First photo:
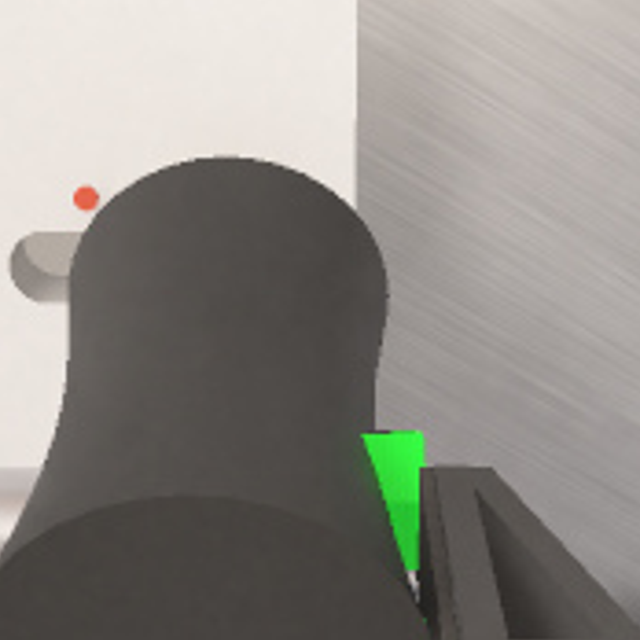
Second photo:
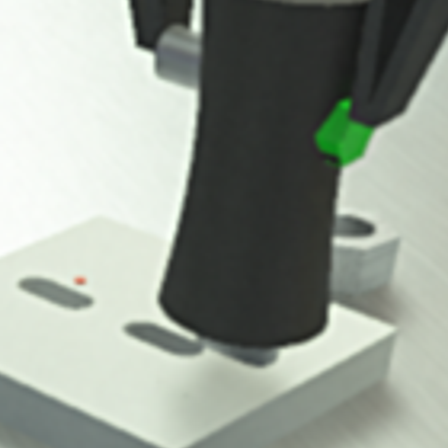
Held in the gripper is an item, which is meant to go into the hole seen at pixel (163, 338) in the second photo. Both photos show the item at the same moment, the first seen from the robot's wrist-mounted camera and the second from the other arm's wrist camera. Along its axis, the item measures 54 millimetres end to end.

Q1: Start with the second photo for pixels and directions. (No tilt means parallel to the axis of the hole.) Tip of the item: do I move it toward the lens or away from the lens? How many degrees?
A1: Toward the lens, 3°
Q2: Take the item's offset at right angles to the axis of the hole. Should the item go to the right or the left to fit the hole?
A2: It should go to the left.
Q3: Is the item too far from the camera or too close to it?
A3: Too close to the camera, by 5 mm.
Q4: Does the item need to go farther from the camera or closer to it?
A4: Farther from the camera, by 5 mm.
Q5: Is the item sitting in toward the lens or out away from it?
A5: in
